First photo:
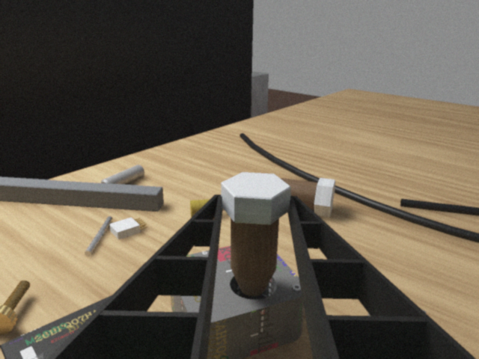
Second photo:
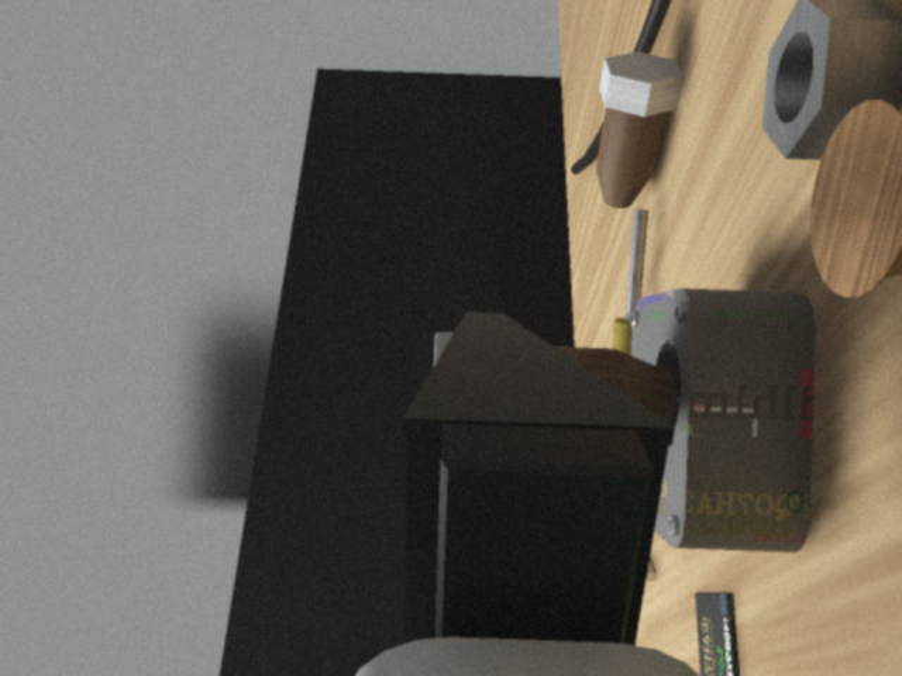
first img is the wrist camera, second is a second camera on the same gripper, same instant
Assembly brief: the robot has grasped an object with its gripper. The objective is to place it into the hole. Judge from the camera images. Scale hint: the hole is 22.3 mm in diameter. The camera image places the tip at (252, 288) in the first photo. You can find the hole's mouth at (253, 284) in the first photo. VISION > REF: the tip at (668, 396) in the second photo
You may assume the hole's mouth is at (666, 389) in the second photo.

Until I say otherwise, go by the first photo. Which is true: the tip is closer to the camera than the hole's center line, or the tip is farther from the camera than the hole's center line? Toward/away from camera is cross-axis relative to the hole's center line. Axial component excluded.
closer
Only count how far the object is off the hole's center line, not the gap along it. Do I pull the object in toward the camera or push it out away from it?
Push it out away from the camera, 3 mm.
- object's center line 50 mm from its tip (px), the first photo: (255, 191)
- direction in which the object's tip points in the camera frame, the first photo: [-0.01, 0.92, 0.39]
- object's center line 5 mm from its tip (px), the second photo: (646, 396)
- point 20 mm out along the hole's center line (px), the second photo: (579, 386)
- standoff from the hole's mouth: 0 mm
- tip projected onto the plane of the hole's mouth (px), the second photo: (669, 396)
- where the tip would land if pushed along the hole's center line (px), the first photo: (252, 288)
